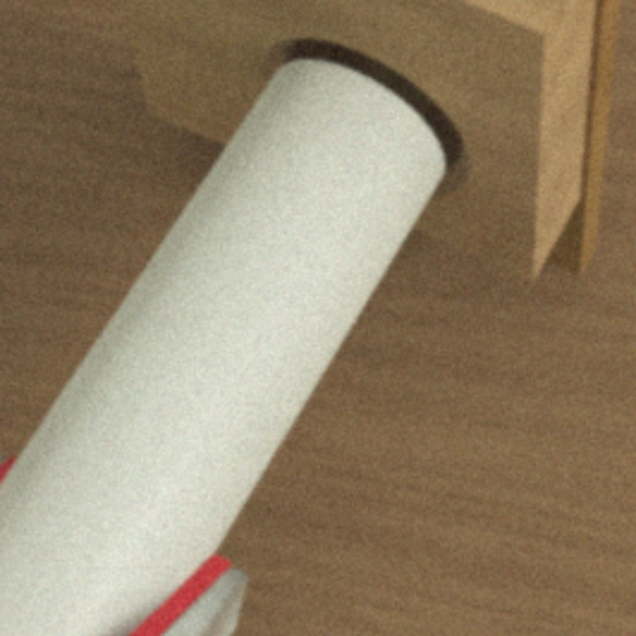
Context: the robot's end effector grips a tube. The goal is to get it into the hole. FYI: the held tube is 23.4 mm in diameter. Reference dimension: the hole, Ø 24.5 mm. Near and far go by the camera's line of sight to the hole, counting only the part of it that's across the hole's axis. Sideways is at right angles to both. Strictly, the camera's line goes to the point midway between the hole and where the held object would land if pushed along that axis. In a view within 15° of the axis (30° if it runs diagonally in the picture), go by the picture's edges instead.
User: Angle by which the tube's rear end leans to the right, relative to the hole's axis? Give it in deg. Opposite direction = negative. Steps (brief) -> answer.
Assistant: Tip at (358, 127)
50 mm back along its center line: (142, 466)
If it were straight, that would be at (143, 468)
The difference has a component of 1.7 px to the left
At about 9.14 px/mm, that's 1.7 / 9.14 = 0.2 mm
Its rear end leans asin(0.2 / 50) = 0° that way
Answer: 0
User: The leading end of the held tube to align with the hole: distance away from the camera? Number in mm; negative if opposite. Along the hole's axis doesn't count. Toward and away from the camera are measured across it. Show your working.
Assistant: Tip at (358, 127), hole at (365, 119)
Gap along the axis ≈ 1.5 mm
Pushed straight in, it lands at (364, 117)
Its miss has a component of 1.2 px nearer to the camera
Scale that way ≈ 3.86 px/mm
Offset = 1.2 / 3.86 = 0.3 mm
Answer: 0.3
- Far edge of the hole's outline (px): (341, 157)
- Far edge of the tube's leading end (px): (335, 164)
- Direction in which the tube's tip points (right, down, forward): [0.45, -0.79, 0.42]
